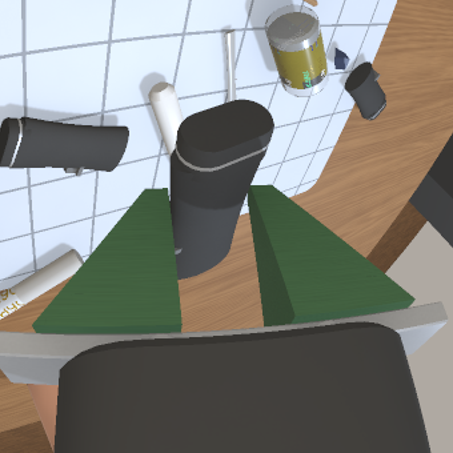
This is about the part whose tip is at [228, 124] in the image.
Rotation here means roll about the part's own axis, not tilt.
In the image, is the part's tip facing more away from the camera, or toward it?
toward

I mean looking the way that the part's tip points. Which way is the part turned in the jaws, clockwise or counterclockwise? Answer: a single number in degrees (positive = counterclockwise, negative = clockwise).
-25

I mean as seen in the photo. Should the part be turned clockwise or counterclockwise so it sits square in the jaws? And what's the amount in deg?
25° clockwise

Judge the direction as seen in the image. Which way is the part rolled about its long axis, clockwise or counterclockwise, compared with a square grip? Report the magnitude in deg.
25° counterclockwise
